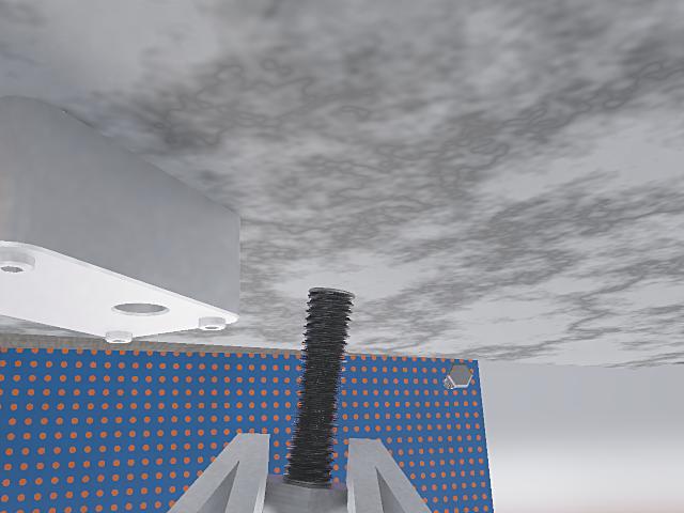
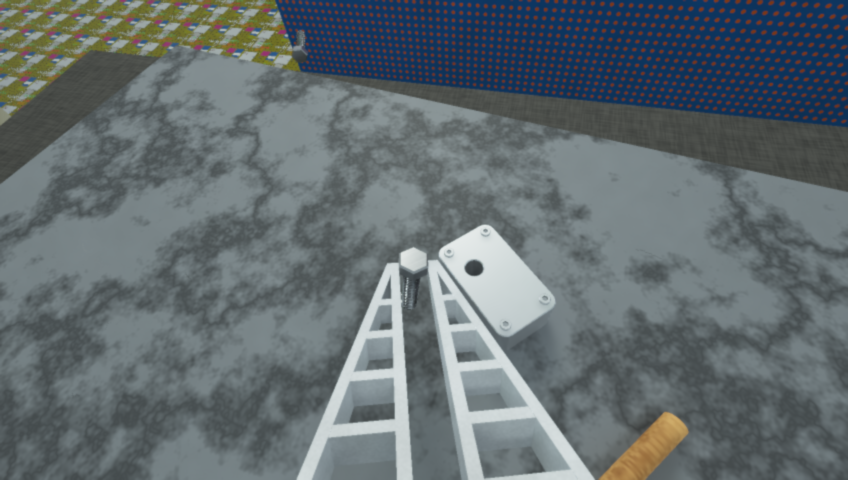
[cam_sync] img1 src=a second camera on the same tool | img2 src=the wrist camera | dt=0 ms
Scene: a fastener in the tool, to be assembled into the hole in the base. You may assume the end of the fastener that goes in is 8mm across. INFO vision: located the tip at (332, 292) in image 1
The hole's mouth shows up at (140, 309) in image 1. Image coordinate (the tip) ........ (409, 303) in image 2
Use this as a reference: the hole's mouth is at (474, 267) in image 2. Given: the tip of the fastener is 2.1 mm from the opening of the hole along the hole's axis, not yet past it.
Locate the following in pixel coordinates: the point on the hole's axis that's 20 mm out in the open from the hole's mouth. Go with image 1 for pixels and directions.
(135, 420)
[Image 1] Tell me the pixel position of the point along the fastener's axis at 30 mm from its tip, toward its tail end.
(307, 482)
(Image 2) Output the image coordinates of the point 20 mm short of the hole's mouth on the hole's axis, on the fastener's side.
(475, 247)
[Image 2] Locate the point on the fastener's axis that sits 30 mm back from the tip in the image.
(412, 267)
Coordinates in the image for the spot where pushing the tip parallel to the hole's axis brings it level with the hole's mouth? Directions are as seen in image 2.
(409, 305)
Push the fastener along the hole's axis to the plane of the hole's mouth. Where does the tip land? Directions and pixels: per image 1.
(331, 279)
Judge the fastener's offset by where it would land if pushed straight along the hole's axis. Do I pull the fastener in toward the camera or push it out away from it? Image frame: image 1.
Push it out away from the camera, 21 mm.
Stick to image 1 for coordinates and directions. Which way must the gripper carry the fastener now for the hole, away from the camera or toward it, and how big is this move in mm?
Away from the camera, 21 mm.
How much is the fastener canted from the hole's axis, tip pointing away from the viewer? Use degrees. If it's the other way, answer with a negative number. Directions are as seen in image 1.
-7
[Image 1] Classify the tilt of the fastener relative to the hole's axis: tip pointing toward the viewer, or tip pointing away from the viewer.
Toward
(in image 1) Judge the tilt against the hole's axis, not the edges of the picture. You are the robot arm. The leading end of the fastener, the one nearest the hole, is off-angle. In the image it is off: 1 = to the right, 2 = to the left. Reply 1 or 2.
1
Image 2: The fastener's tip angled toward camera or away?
toward
